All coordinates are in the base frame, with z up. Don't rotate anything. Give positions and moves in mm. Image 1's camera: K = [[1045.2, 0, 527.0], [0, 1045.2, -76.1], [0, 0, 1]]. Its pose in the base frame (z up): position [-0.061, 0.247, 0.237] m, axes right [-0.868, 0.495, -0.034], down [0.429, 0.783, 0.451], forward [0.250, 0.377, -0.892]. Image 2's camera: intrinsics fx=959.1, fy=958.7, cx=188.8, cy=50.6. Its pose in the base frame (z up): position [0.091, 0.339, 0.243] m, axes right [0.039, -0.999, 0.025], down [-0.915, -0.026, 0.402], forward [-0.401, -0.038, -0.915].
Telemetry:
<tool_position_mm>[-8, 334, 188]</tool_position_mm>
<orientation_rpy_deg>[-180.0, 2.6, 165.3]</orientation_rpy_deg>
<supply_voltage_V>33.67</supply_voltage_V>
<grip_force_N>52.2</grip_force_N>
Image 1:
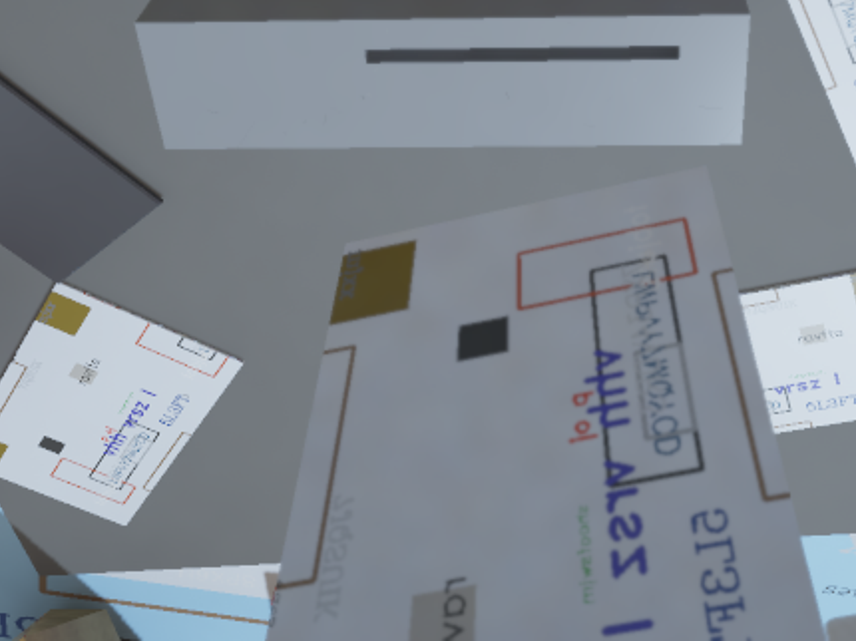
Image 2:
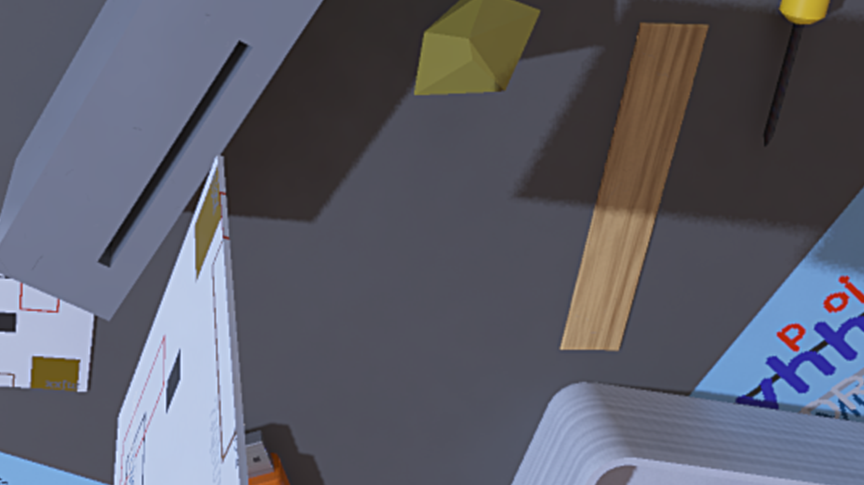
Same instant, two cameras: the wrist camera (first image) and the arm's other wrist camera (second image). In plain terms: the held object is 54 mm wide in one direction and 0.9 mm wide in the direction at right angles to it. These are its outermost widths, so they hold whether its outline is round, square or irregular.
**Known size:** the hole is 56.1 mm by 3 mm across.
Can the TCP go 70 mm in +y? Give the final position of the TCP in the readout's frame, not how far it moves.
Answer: [-8, 404, 188]

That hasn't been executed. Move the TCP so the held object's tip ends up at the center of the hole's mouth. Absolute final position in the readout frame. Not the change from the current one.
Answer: [-6, 333, 149]

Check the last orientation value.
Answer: [-180.0, 2.6, 165.3]
